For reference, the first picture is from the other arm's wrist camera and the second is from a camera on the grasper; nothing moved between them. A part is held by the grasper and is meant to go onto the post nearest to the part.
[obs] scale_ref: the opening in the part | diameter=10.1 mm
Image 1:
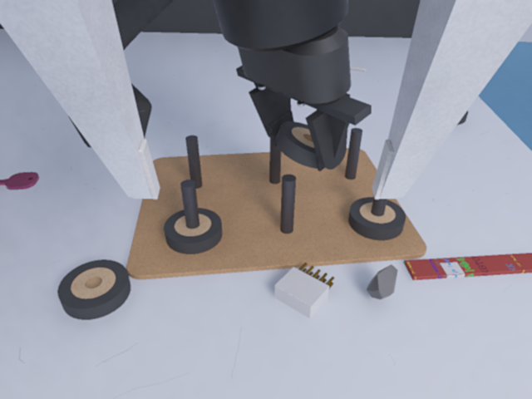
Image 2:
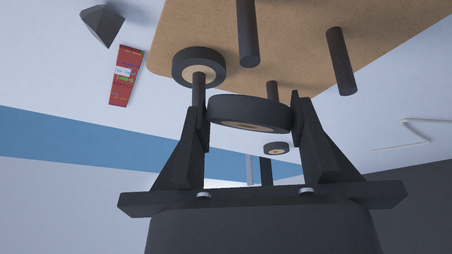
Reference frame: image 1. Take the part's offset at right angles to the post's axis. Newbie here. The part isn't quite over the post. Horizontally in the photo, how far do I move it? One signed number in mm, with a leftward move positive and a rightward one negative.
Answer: +8.6 mm

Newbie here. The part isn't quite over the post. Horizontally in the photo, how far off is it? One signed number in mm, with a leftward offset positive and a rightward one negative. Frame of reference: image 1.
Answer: -8.6 mm

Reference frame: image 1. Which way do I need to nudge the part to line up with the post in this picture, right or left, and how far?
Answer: Left, 8.6 mm

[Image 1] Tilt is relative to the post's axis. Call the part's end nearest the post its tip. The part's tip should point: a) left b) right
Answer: b

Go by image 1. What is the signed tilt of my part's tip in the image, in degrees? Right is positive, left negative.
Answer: -20°

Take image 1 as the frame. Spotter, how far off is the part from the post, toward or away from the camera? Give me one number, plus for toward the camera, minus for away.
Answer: -6.8 mm

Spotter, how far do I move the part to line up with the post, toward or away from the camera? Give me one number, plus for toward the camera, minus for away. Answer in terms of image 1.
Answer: +6.8 mm

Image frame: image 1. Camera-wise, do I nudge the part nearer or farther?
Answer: nearer
